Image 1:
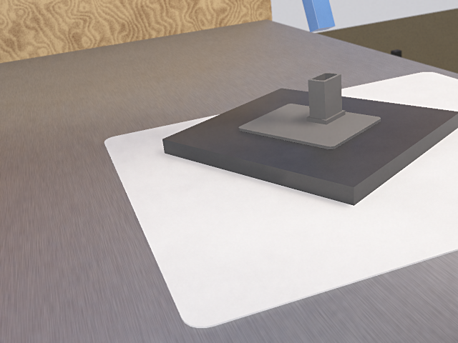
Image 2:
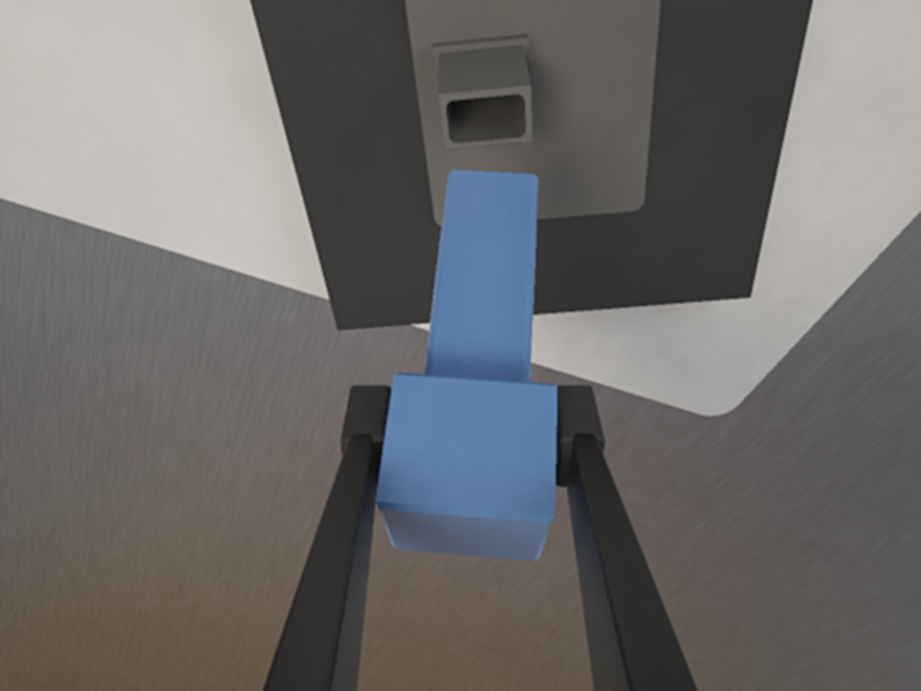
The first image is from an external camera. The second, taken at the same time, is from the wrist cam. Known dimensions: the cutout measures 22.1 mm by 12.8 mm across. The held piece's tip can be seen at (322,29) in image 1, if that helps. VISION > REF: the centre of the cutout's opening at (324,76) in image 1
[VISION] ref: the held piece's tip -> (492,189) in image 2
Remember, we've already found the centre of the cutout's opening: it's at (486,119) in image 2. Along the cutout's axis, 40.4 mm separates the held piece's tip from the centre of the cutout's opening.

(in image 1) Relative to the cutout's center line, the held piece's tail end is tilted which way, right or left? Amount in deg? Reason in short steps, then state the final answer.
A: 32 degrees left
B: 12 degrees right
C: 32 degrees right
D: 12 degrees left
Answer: Tip at (322,29)
20 mm back along its center line: (316,5)
If it were straight, that would be at (321,4)
The difference has a component of 5.0 px left
At about 1.24 px/mm, that's 5.0 / 1.24 = 4.0 mm
Its tail end leans asin(4.0 / 20) = 12° that way, so its tip points right
So: D
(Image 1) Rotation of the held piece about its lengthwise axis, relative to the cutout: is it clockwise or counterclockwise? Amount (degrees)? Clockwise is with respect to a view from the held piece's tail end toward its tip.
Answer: 5 degrees clockwise
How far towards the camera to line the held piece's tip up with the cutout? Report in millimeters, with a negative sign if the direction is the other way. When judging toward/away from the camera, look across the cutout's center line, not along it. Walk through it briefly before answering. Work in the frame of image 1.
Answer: Image 1: tip at (322,29), cutout at (324,76)
Image 2: tip at (492,189), cutout at (486,119)
Let g be the gap along the axis, d the offset away from image 1's camera, and s the offset to the right in image 1
s ≈ -0.1 mm
In image 1 it looks 39.0 mm out along the axis: 0.97 g + 0.26 d = 39.0
In image 2 it looks 0.0 mm across the axis (right is positive): -0.83 d - 0.55 s = 0.0
Solving: g = 40.2 mm, d = 0.1 mm
So: 0.1
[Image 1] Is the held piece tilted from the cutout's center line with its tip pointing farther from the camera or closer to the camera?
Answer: closer
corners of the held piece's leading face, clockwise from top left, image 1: (309,32), (319,28), (336,25), (325,30)
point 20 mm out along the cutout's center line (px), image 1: (323,53)
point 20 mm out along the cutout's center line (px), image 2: (489,151)
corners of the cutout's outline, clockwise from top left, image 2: (445,101), (524,93), (526,136), (449,144)
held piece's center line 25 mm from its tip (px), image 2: (485,275)
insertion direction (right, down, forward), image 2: [-0.01, -0.65, 0.76]
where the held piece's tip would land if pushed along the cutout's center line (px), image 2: (486,119)
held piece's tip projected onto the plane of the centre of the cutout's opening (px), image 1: (324,76)
